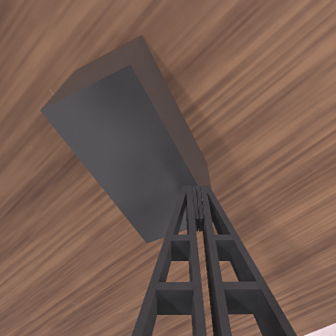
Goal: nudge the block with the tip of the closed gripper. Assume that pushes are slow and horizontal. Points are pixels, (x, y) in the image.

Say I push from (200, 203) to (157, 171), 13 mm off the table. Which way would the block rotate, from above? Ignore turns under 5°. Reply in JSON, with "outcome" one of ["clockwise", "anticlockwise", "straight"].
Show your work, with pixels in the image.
In the image, it goes mostly left.
The center of mass is at (144, 143). Projected to the push's height, it's at (146, 133).
The push's line passes below the center of mass.
Pushing left, below the center of mass, turns it clockwise.
Answer: {"outcome": "clockwise"}
